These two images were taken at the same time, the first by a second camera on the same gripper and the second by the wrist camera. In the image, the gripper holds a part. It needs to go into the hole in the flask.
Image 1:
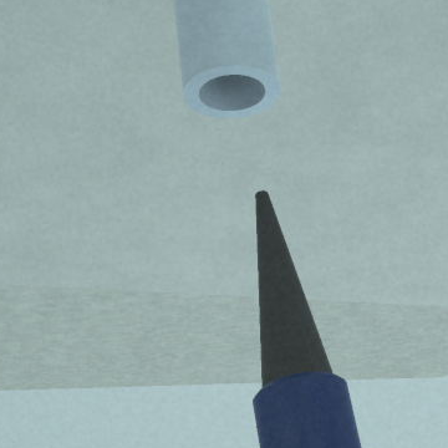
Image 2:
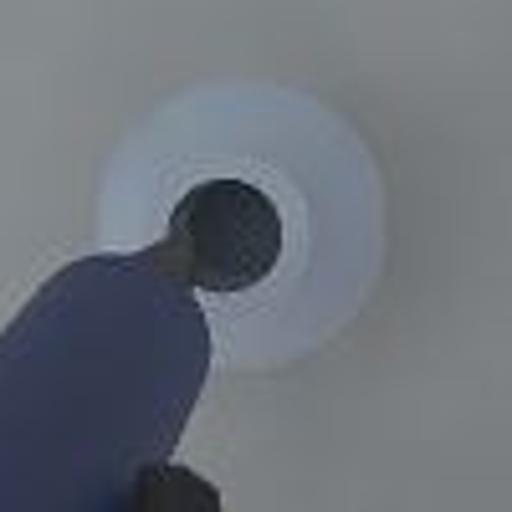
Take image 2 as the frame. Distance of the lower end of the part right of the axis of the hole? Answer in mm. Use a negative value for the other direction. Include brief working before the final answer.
Tip at (182, 241), hole at (224, 236)
Gap along the axis ≈ 21.1 mm
Pushed straight in, it lands at (195, 235)
Its miss has a component of 28.9 px left
Scale that way ≈ 9.33 px/mm
Offset = 28.9 / 9.33 = 3.1 mm
Final answer: -3.1
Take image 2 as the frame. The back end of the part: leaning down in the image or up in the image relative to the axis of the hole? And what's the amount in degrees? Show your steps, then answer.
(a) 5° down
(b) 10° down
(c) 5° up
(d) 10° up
Tip at (182, 241)
50 mm back along its center line: (88, 389)
If it were straight, that would be at (136, 264)
The difference has a component of 126.2 px down in the image
At about 13.8 px/mm, that's 126.2 / 13.8 = 9.1 mm
Its back end leans asin(9.1 / 50) = 10° that way, so its tip points up in the image
Final answer: b
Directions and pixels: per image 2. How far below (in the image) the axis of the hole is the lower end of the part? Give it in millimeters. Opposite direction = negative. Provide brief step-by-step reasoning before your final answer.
Tip at (182, 241), hole at (224, 236)
Gap along the axis ≈ 21.1 mm
Pushed straight in, it lands at (195, 235)
Its miss has a component of 0.6 px up in the image
Scale that way ≈ 9.32 px/mm
Offset = 0.6 / 9.32 = 0.1 mm
Final answer: -0.1
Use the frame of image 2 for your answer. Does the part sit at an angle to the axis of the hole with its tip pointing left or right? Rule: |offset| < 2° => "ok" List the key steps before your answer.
Tip at (182, 241)
50 mm back along its center line: (88, 389)
If it were straight, that would be at (136, 264)
The difference has a component of 47.7 px left
At about 13.78 px/mm, that's 47.7 / 13.78 = 3.5 mm
Its back end leans asin(3.5 / 50) = 4° that way, so its tip points right
Final answer: right
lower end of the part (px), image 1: (261, 194)
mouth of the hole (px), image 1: (232, 93)
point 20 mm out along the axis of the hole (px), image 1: (244, 191)
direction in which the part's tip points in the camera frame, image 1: [-0.22, -0.88, 0.43]
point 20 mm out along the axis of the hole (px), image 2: (215, 242)
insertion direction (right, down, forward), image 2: [0.16, -0.12, 0.98]
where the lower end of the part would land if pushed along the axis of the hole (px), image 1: (248, 91)
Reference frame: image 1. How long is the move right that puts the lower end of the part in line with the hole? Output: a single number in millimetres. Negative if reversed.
-3.1
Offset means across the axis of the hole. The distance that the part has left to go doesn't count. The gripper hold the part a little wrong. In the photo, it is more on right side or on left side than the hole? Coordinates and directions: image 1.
Right side
